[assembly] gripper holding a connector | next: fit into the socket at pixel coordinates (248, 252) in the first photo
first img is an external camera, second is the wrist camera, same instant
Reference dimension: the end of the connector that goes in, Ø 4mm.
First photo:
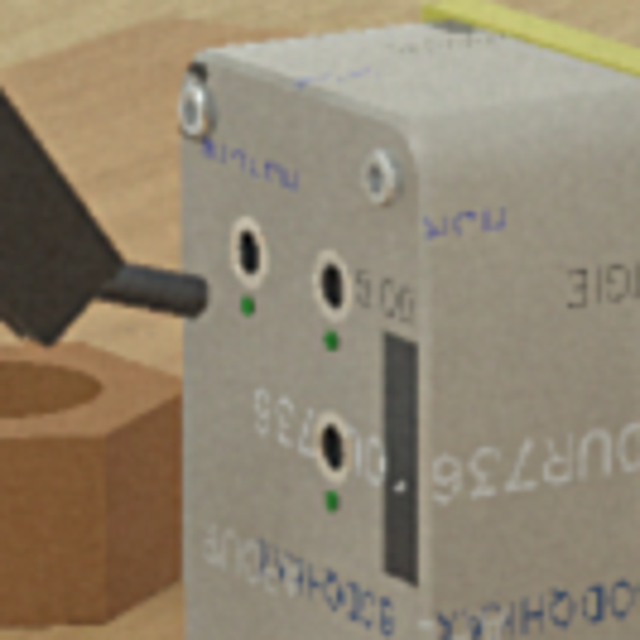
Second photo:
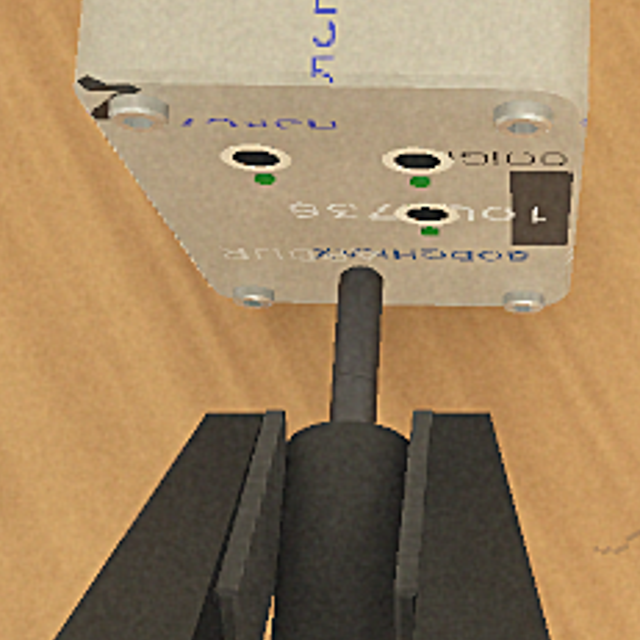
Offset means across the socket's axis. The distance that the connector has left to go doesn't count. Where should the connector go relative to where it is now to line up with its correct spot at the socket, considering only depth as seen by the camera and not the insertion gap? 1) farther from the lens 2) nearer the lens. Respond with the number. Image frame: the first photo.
1

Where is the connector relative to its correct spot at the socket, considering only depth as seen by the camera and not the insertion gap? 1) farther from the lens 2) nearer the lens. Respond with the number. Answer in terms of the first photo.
2

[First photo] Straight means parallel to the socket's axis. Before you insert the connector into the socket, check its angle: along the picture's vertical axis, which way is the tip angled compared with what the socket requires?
Down

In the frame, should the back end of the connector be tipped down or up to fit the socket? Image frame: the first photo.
down
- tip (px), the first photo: [201, 298]
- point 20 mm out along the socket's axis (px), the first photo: [54, 279]
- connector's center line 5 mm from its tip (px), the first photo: [154, 289]
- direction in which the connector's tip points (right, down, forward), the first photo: [0.81, 0.13, 0.56]
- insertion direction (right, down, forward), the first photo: [0.86, -0.15, 0.48]
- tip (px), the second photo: [361, 274]
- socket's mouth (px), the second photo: [256, 157]
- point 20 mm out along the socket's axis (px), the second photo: [241, 368]
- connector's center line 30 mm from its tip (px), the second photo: [342, 583]
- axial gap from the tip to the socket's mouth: 11 mm
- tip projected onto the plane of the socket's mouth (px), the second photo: [367, 162]
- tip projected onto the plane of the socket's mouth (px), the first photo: [306, 283]
